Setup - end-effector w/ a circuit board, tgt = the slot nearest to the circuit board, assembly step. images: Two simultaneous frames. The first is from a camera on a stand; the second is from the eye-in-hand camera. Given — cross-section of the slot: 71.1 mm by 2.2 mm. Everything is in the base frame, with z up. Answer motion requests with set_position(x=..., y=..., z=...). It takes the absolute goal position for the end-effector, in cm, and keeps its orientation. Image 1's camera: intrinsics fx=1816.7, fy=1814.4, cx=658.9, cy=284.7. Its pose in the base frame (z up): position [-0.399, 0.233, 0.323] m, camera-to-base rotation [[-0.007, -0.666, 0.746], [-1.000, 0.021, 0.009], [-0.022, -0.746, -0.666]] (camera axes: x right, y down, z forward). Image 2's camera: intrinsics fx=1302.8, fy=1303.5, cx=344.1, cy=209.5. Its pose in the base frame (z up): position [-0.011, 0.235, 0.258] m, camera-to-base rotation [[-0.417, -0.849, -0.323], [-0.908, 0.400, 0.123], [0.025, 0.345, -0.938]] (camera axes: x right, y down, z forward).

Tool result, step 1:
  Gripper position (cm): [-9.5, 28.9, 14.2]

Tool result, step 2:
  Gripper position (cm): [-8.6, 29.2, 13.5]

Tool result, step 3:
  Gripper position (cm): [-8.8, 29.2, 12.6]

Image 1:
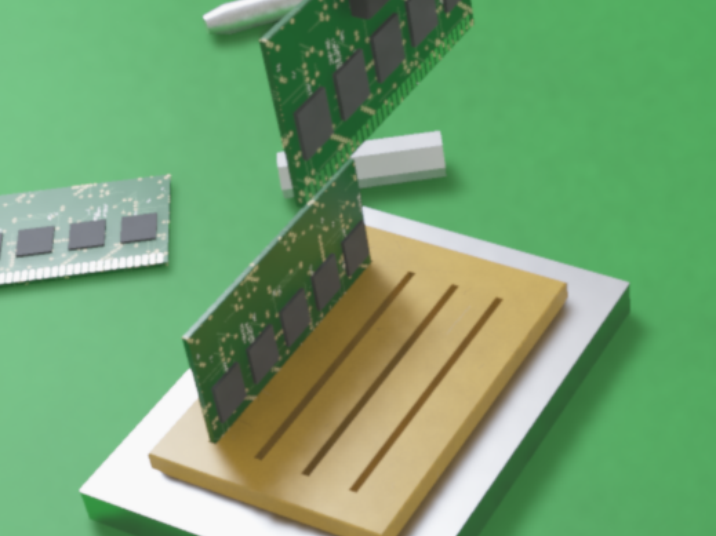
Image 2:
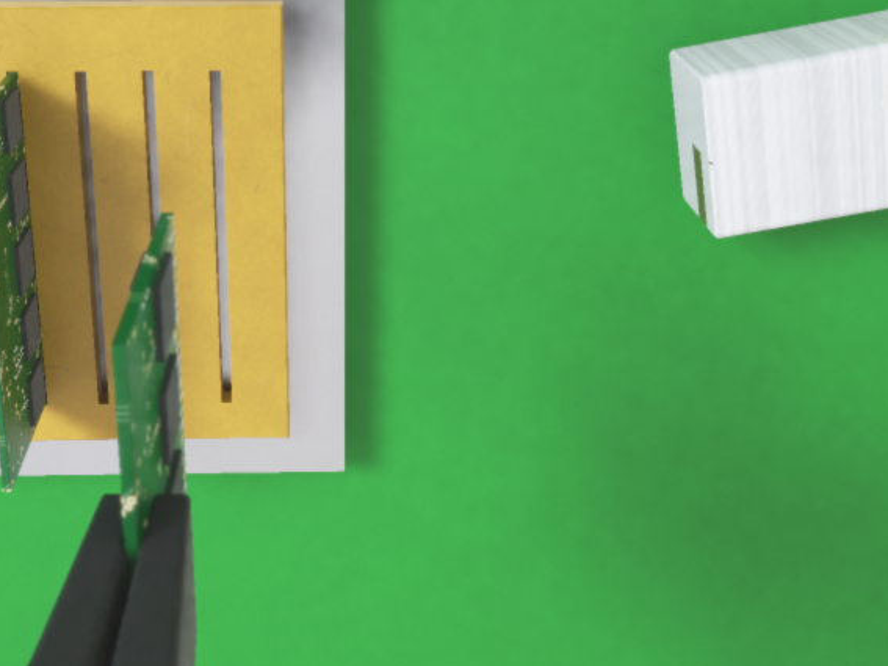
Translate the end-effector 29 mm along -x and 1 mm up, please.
set_position(x=-11.7, y=29.2, z=12.7)

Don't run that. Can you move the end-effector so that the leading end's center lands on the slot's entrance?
set_position(x=-9.0, y=29.2, z=4.5)
